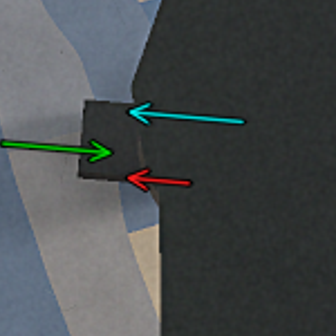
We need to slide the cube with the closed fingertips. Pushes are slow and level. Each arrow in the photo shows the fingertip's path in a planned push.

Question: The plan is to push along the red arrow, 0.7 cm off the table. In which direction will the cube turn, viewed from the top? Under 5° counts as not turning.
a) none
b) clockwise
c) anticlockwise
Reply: b
